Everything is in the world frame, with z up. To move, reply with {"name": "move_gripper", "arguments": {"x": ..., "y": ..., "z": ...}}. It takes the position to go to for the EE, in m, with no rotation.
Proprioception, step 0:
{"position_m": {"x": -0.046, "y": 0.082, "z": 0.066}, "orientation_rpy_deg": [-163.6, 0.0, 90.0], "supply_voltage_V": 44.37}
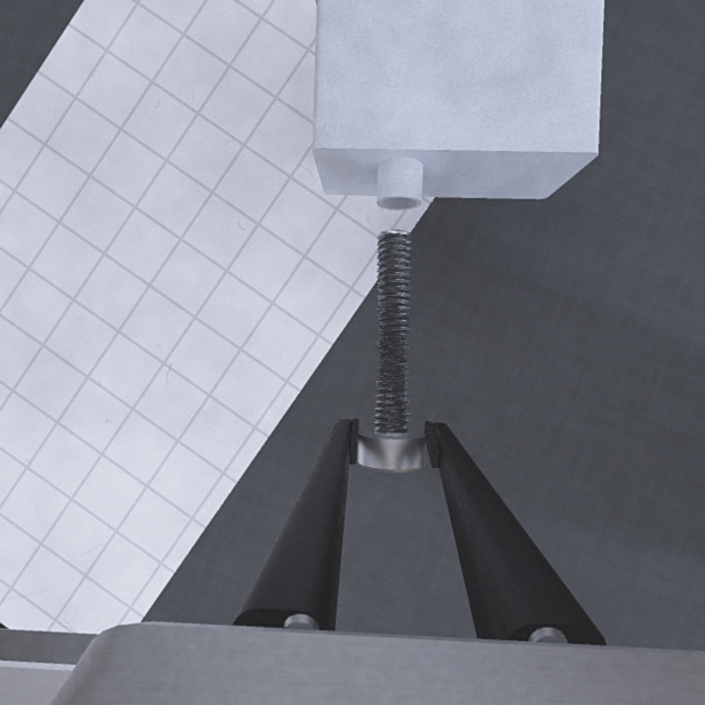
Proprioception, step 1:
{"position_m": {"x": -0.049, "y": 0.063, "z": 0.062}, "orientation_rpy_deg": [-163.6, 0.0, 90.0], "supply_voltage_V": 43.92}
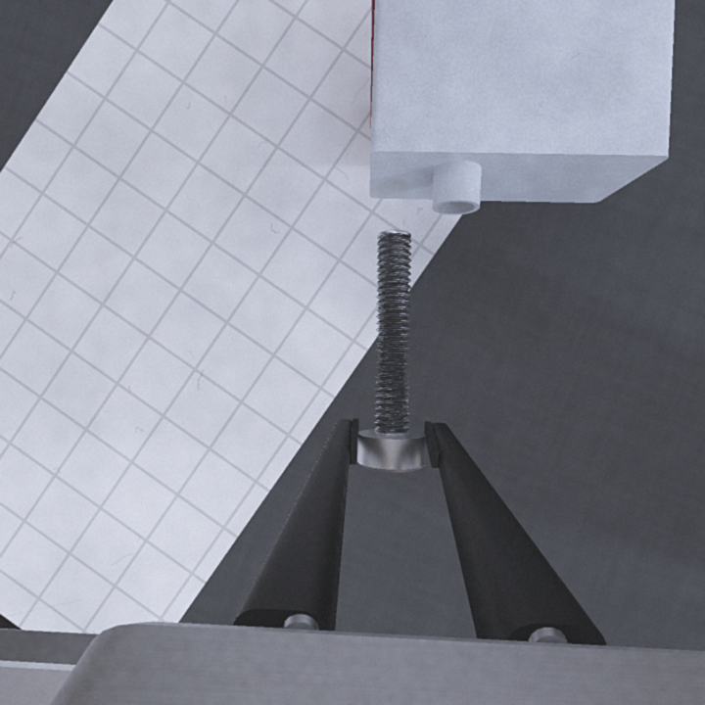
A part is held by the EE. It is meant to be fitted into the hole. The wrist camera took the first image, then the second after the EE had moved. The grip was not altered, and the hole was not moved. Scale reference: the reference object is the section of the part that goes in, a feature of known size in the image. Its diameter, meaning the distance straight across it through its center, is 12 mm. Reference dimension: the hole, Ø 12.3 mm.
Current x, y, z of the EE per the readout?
{"x": -0.049, "y": 0.063, "z": 0.062}

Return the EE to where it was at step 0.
{"name": "move_gripper", "arguments": {"x": -0.046, "y": 0.082, "z": 0.066}}
